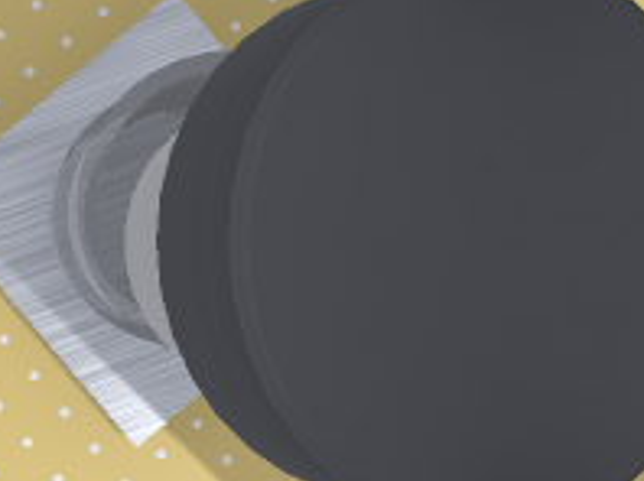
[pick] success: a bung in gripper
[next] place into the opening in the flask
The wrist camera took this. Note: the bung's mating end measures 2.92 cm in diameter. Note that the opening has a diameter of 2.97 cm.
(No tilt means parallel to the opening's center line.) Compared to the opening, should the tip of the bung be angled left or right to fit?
Right.
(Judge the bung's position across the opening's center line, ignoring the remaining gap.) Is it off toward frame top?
No
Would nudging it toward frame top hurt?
No
